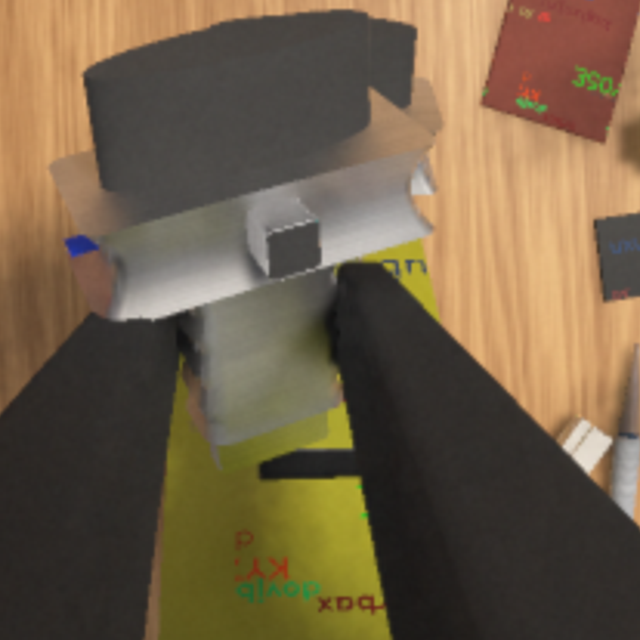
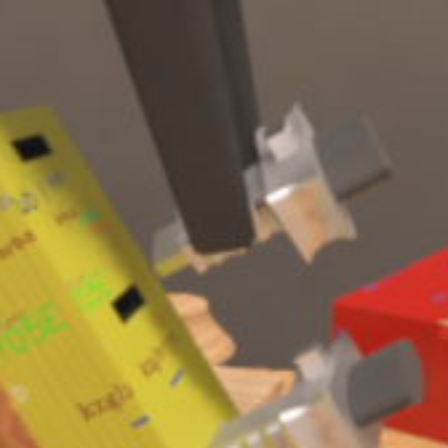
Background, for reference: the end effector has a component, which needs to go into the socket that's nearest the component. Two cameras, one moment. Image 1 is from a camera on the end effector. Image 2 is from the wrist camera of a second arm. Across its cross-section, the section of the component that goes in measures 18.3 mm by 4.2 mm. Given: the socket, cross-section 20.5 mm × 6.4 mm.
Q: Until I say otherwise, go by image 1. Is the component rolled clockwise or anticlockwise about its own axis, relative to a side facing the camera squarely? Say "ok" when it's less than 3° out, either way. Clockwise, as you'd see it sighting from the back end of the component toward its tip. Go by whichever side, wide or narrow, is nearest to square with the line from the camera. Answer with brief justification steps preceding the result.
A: Across its tip, its midline runs from [219, 467] to [320, 431]
Square to the camera, that would run from [216, 454] to [325, 442]
So it's rolled about 19° anticlockwise
=> Anticlockwise
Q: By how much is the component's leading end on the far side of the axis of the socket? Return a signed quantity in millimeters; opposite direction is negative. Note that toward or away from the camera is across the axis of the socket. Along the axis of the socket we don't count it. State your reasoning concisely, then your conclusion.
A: Image 1: tip at [271, 448], socket at [320, 463]
Image 2: tip at [157, 254], socket at [129, 302]
Let g be the gap along the axis, d the offset away from image 1's camera, and s the offset to the right in image 1
s ≈ -8.1 mm
In image 1 it looks 2.0 mm out along the axis: 0.67 g + 0.74 d + 0.03 s = 2.0
In image 2 it looks -7.6 mm across the axis (down is positive): 1.0 d + 0.05 s = -7.6
Solving: g = 11.3 mm, d = -7.2 mm
=> -7.2
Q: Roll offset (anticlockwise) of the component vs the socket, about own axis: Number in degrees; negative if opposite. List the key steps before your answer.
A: Across its tip, its midline runs from [219, 467] to [320, 431]
Matched to the socket, that would run from [216, 452] to [326, 444]
So it's rolled about 22° anticlockwise
=> 22
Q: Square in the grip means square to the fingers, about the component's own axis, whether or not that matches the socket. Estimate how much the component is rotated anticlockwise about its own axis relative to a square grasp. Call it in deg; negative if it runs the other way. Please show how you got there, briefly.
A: Across its tip, its midline runs from [219, 467] to [320, 431]
Square in the fingers, that would run from [216, 452] to [326, 444]
So it's rolled about 22° anticlockwise
=> 22
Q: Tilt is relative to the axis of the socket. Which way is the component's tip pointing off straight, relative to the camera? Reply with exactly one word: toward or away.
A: toward
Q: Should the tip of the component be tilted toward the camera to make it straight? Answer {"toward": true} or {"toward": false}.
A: {"toward": false}
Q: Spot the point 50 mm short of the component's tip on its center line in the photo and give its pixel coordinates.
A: [241, 165]
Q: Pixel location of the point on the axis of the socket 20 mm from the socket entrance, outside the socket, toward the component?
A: [323, 377]
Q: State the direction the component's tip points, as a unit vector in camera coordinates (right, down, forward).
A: [0.01, 0.80, 0.61]
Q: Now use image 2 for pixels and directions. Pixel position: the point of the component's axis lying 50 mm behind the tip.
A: [317, 171]
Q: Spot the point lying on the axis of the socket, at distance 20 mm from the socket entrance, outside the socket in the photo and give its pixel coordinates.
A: [188, 268]
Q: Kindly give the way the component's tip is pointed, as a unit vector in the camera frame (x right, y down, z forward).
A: [-0.85, 0.46, 0.26]
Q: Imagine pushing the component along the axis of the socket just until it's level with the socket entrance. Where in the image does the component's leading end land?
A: [125, 273]
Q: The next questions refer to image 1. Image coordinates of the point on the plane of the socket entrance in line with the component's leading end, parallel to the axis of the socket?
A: [271, 495]
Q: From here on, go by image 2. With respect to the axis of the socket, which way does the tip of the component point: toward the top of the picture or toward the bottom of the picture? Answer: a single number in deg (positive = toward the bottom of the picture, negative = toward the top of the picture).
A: -3
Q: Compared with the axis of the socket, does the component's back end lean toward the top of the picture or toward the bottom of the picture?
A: Down
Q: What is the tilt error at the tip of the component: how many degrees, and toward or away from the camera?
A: 4° toward the camera
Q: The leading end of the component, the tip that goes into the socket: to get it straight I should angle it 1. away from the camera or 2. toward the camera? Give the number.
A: 1
